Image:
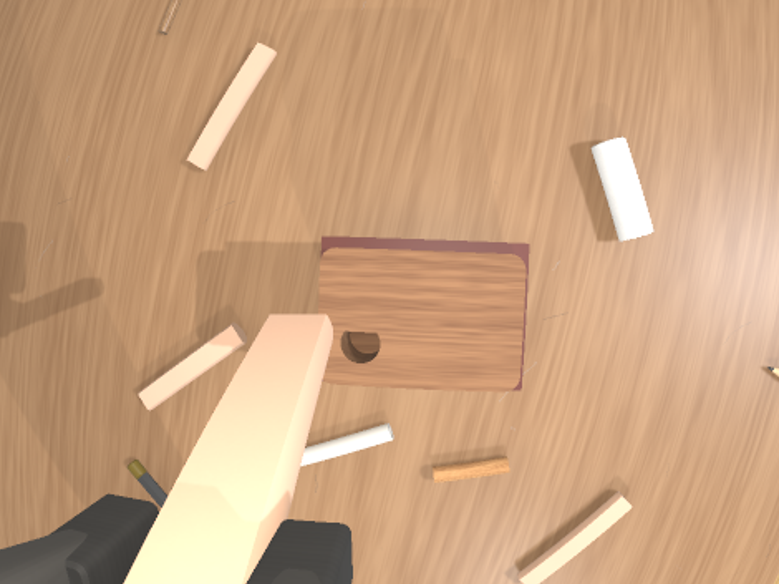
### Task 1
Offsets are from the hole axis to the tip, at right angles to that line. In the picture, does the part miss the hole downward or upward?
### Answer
It misses upward in the picture.
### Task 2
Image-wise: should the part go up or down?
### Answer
Down
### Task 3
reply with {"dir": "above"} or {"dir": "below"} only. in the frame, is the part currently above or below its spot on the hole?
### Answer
{"dir": "above"}
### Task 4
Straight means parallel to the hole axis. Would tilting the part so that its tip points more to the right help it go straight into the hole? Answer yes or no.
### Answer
yes
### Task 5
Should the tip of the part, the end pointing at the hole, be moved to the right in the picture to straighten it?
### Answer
Yes
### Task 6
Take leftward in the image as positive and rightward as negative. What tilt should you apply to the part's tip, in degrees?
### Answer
-4°
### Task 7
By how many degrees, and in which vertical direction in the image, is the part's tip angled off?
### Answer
16° up
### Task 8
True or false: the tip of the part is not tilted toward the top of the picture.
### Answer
False
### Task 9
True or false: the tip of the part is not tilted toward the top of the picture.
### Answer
False
